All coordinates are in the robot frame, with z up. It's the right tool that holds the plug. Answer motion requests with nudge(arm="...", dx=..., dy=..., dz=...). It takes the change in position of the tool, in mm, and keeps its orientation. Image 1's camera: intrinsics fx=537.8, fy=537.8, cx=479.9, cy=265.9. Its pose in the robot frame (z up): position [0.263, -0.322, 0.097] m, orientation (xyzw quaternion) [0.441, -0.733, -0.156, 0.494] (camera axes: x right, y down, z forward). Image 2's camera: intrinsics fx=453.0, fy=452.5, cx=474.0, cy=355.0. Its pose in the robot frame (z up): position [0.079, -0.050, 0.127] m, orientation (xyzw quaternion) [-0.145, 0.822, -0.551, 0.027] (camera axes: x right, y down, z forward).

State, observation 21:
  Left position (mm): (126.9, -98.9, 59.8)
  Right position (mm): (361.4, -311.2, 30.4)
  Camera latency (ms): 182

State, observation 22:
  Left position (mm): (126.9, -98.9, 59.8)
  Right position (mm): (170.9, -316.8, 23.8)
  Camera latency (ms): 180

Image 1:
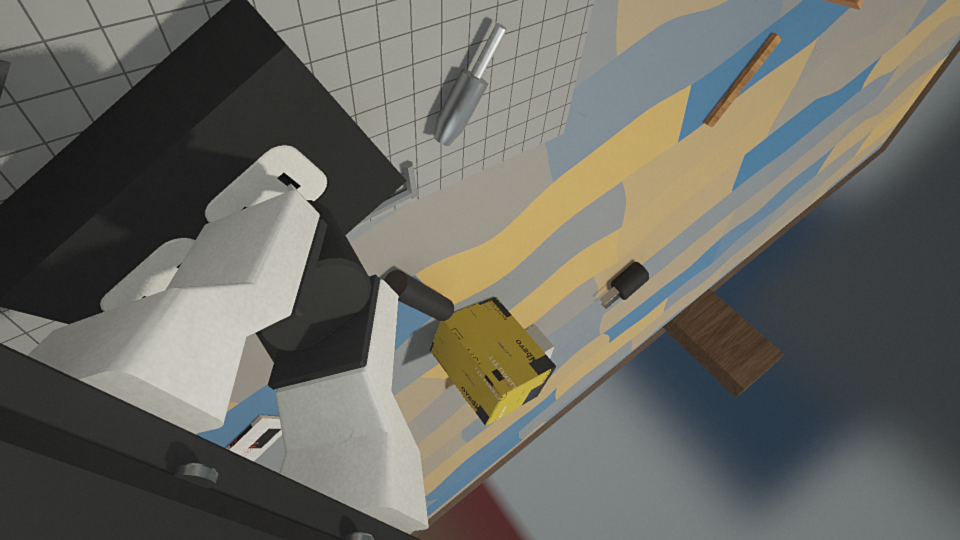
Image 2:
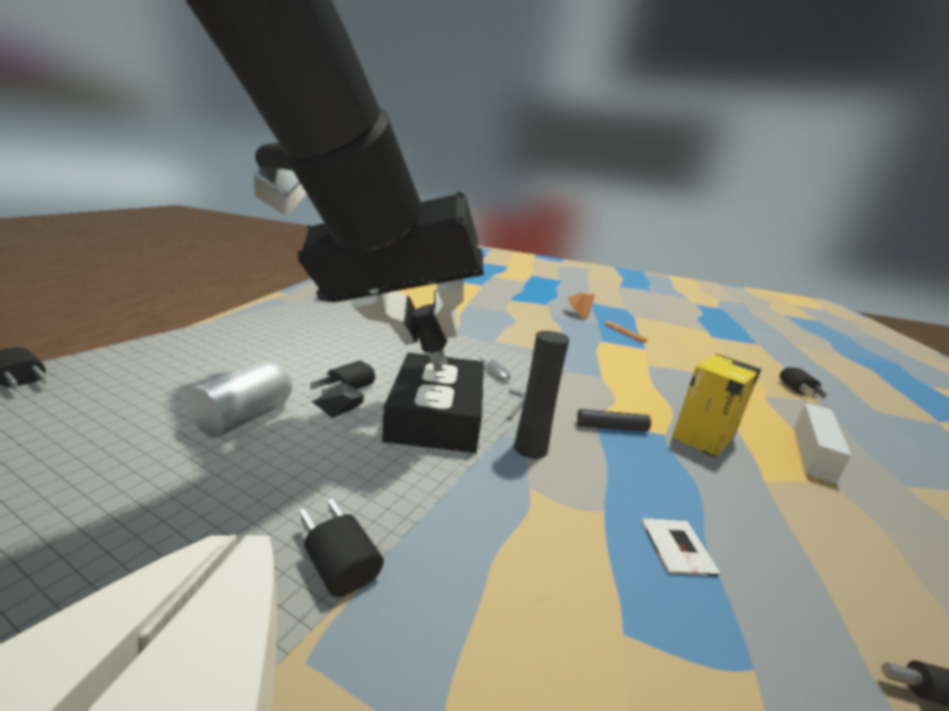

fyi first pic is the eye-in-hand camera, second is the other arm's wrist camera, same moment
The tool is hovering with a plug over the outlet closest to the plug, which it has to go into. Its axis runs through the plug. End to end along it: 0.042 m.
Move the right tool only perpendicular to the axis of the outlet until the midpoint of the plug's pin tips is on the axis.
nudge(arm="right", dx=0.1, dy=-0.3, dz=0.0)

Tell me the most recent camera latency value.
180 ms
